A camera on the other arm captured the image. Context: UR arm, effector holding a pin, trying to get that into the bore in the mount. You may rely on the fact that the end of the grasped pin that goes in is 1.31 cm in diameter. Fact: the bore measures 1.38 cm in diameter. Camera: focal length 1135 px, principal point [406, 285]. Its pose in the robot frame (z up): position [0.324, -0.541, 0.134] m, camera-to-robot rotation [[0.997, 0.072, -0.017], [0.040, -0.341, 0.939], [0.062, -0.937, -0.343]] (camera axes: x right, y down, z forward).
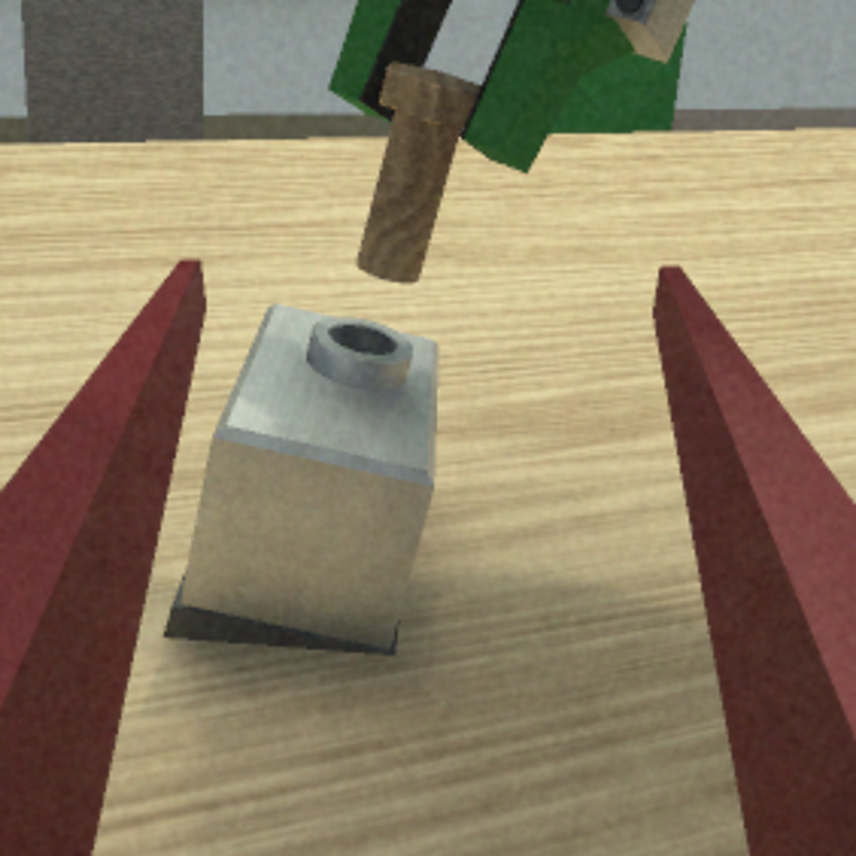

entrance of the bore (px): [363, 338]
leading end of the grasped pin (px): [387, 270]
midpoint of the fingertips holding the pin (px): [427, 131]
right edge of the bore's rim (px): [396, 346]
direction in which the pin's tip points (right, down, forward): [-0.26, 0.92, 0.29]
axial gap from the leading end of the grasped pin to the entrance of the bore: 14.2 mm
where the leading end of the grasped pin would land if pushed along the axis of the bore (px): [372, 334]
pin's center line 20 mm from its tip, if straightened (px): [410, 176]
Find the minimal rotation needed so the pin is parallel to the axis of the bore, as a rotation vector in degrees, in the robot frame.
[3, -2, 0]
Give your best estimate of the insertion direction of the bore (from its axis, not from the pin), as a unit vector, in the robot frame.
[-0.16, 0.00, -0.99]
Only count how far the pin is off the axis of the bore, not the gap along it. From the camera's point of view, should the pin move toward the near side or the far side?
Toward the near side.
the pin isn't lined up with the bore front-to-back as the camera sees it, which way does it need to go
forward, toward the camera
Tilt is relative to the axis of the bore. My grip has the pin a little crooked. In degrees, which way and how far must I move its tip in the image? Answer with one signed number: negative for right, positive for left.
-2°
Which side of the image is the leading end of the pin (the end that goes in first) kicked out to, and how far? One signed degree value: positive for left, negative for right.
2°
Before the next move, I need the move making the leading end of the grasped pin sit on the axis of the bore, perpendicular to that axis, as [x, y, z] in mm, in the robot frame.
[-1.6, -2.8, 0.3]
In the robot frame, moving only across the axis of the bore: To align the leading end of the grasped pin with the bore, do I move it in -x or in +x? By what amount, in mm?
1.6 mm -x
